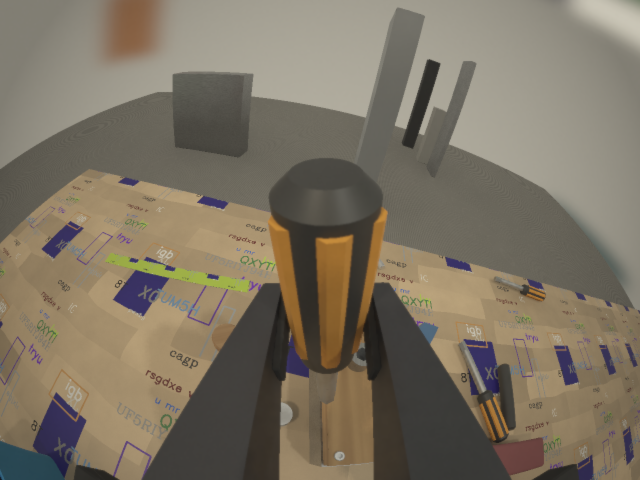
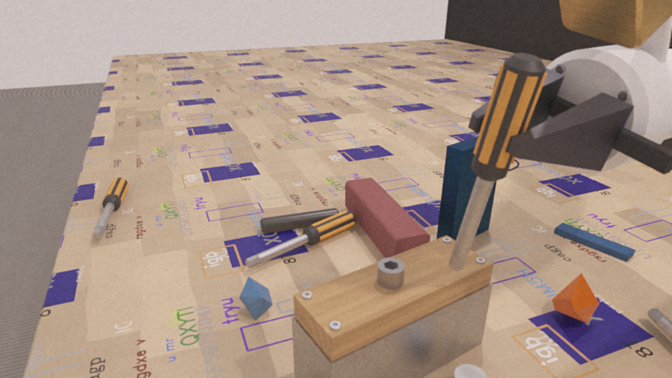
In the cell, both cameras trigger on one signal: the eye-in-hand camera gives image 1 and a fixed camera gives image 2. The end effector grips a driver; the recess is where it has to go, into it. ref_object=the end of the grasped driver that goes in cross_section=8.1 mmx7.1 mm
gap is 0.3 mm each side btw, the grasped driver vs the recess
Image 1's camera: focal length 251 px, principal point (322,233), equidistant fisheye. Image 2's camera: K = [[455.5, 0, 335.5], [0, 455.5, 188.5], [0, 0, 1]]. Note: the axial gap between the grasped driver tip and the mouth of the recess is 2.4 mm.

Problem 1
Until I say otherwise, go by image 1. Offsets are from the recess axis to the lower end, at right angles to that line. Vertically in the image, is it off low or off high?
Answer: Low
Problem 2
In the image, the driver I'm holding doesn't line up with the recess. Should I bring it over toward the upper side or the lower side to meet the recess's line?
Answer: upper
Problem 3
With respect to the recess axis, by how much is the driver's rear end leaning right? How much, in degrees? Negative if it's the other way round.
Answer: -11
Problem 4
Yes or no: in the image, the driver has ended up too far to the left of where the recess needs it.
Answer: Yes
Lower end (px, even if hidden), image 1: (326,397)
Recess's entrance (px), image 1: (362,354)
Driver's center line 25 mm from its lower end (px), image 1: (326,384)
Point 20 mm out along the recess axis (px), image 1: (374,339)
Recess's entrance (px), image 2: (391,265)
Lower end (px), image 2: (455,266)
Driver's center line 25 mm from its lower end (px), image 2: (467,231)
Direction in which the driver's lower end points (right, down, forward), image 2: [-0.10, 0.82, 0.57]
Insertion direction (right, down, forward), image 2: [0.00, 0.91, 0.42]
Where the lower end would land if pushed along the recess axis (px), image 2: (455,270)
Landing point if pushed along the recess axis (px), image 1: (325,398)
